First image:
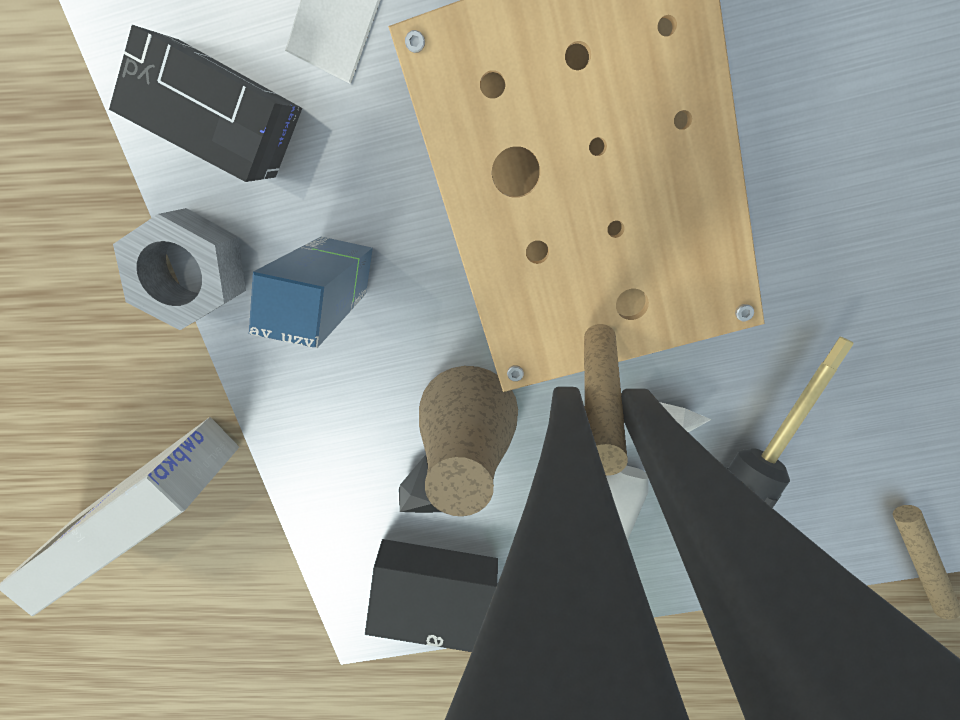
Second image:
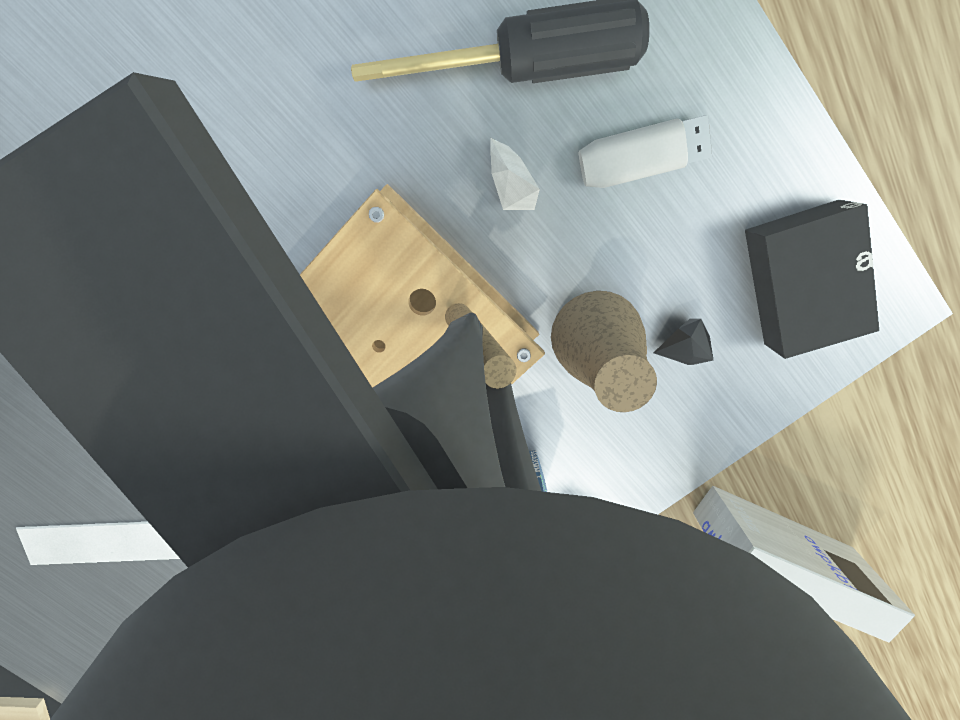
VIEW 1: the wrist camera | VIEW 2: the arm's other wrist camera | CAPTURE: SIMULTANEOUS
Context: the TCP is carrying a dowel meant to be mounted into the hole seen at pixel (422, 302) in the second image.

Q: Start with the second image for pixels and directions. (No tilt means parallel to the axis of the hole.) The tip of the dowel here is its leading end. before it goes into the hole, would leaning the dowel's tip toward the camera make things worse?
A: no

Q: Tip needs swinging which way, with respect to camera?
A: Toward the camera.

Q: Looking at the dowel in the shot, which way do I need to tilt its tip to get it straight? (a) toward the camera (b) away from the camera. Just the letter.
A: a

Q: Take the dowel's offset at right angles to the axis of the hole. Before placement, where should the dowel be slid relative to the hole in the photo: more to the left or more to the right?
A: It should be slid more to the left.

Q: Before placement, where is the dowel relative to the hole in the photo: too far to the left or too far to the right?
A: It's too far to the right.

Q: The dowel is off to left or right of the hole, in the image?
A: Right

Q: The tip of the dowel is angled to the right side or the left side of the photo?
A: It is angled to the left side.

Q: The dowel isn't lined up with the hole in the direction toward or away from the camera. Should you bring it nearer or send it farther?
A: Nearer
